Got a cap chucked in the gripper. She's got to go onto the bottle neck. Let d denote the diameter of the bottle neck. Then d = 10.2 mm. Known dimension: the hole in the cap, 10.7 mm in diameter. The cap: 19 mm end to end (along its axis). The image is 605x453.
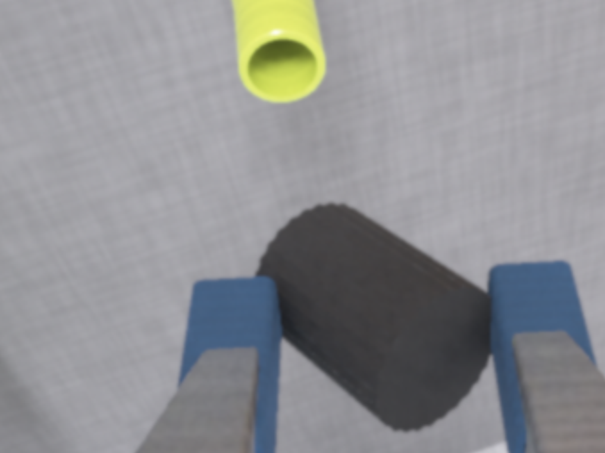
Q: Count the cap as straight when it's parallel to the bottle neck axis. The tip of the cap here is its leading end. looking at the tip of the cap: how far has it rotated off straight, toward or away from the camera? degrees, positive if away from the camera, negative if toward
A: +11°
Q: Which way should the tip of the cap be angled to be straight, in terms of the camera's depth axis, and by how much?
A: Toward the camera, 11°
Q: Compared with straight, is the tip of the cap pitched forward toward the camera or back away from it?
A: The tip is pitched back away from the camera.
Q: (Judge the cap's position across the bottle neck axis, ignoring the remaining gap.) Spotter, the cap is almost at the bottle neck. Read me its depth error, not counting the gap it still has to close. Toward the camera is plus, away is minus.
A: -5.0 mm
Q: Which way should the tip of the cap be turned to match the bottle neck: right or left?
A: Right
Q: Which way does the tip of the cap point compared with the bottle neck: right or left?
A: Left
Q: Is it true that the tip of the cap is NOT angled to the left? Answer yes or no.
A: no
